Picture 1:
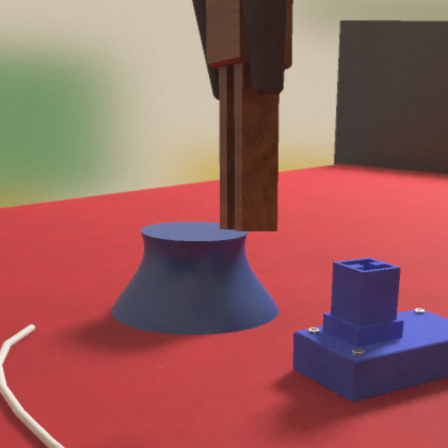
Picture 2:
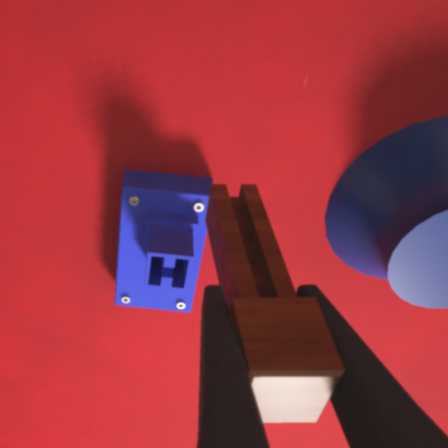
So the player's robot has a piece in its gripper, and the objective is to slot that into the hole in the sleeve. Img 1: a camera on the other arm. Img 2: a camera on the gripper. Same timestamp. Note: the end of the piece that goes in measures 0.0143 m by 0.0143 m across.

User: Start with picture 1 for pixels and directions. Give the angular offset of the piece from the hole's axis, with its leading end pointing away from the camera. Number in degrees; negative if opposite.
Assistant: -8

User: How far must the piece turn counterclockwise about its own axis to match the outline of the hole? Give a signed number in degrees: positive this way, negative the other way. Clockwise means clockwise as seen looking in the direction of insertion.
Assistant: -2

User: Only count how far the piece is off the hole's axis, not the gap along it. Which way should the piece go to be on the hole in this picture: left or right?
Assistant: right

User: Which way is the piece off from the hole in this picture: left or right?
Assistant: left

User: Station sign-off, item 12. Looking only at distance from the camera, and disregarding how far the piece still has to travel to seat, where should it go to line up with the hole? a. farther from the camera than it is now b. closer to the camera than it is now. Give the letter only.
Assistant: a

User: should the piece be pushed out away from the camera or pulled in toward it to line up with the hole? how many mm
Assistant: pushed out away from the camera, 11.2 mm
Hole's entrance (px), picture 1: [366, 264]
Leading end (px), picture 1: [248, 230]
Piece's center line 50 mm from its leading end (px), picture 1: [249, 74]
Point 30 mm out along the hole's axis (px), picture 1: [372, 181]
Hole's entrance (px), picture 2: [167, 272]
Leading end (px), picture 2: [229, 203]
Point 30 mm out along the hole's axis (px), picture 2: [166, 325]
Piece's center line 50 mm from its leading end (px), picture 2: [262, 316]
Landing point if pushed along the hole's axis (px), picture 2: [227, 183]
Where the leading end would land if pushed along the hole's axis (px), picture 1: [248, 266]
